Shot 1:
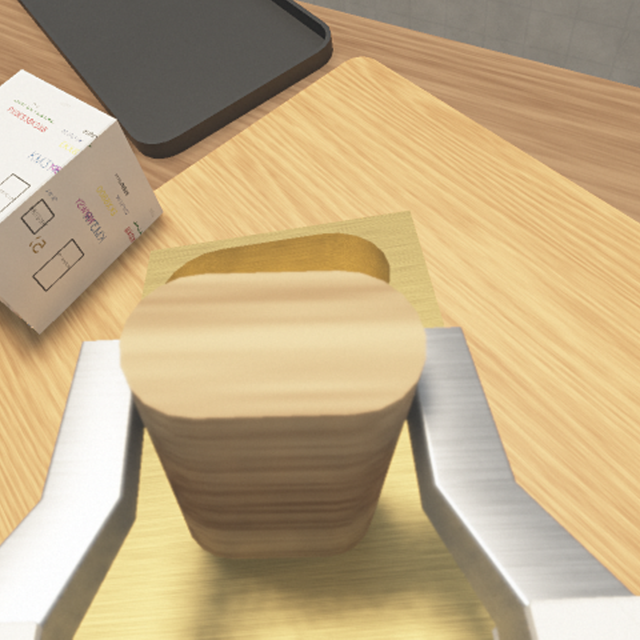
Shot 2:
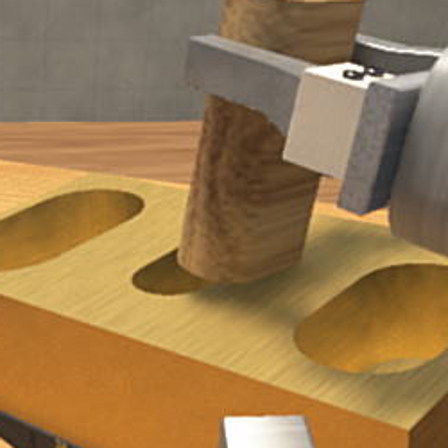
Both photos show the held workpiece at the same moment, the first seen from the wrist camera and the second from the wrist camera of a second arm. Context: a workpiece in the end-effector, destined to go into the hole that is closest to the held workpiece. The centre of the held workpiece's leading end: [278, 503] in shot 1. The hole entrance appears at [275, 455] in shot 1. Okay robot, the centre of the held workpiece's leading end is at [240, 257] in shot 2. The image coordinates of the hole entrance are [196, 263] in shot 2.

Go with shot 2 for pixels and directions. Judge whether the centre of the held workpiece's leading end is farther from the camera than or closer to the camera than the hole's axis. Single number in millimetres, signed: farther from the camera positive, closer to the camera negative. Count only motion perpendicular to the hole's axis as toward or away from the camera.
-8.1

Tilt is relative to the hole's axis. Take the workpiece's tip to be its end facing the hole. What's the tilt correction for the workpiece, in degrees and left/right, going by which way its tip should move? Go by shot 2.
14° right

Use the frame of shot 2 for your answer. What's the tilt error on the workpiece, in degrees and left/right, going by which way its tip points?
14° left
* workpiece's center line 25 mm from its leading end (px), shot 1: [276, 461]
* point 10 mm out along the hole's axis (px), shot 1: [267, 432]
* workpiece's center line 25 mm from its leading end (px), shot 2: [259, 170]
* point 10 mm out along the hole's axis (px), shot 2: [193, 230]
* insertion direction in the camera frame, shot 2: [0.12, 0.90, 0.42]
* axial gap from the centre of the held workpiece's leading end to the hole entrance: 4.5 mm
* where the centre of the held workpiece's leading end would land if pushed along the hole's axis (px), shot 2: [241, 272]
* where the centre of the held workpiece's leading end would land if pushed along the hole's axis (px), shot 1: [282, 513]

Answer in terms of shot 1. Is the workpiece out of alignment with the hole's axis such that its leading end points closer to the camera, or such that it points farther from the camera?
farther

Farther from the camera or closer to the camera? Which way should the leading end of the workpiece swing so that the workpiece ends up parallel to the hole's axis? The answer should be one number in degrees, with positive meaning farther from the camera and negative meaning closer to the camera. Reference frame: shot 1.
-13
